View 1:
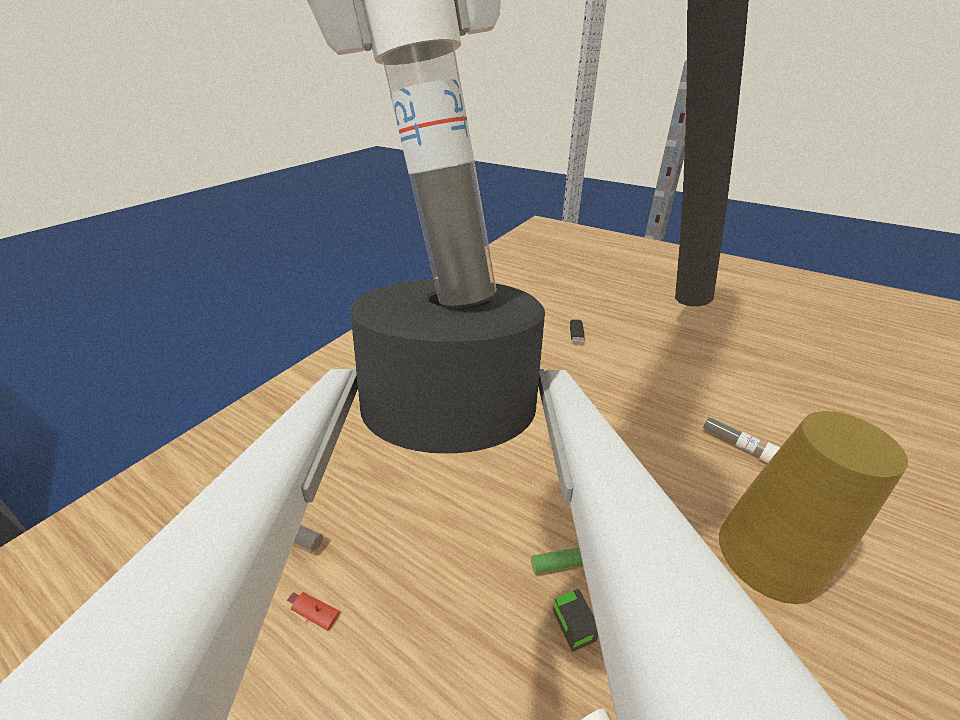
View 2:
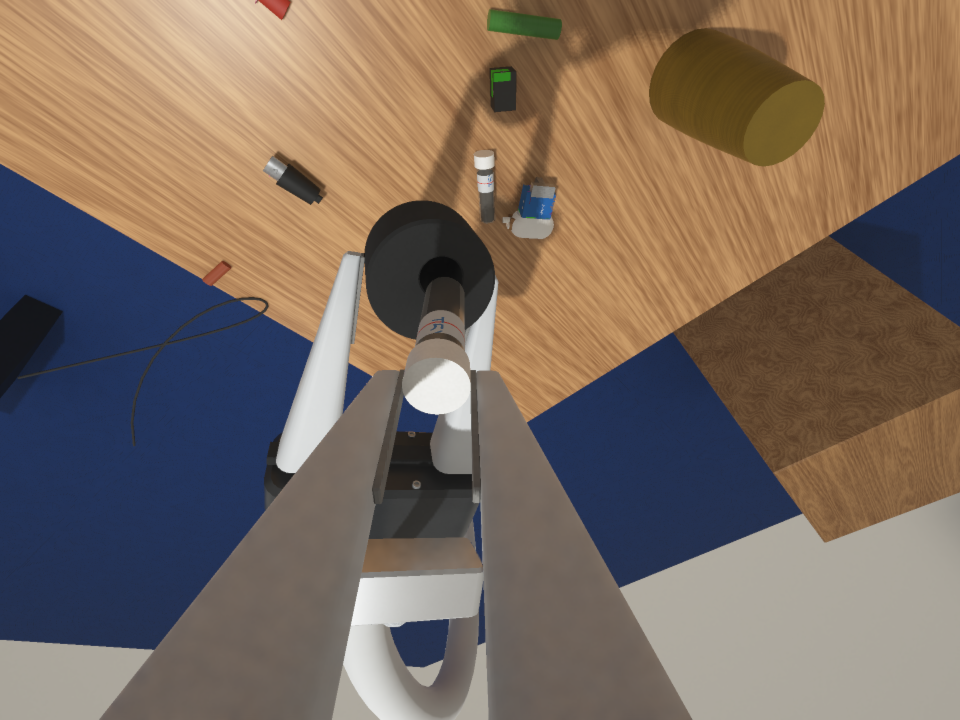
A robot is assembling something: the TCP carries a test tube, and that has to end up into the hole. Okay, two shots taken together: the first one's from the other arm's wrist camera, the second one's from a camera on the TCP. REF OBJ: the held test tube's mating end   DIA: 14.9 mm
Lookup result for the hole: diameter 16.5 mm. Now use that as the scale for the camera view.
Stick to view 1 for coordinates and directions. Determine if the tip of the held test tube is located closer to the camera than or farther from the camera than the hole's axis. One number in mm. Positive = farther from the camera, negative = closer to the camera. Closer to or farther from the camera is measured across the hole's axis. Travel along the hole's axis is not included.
-5.8
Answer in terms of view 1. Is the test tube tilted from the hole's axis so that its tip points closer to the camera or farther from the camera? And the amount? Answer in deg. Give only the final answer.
1° farther
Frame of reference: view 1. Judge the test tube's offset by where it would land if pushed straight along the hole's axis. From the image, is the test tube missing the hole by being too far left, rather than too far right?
No
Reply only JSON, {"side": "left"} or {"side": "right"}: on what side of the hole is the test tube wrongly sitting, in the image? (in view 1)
{"side": "right"}
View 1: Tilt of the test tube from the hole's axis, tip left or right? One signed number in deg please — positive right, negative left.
12
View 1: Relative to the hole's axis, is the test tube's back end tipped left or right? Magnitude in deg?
12° left
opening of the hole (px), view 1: (459, 297)
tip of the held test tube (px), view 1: (468, 298)
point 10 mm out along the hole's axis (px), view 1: (459, 260)
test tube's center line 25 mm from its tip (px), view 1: (447, 195)
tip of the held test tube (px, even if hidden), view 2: (445, 294)
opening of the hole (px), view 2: (441, 278)
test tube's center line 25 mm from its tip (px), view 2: (442, 323)
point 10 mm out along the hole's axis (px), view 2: (446, 288)
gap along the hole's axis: 1.5 mm
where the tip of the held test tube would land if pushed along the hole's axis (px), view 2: (444, 292)
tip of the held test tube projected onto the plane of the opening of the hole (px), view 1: (468, 304)
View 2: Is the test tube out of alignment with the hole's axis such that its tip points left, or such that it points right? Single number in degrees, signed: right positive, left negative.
11
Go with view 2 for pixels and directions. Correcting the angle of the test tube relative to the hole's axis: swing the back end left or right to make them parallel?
right
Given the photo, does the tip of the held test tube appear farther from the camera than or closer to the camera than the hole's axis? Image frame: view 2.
farther
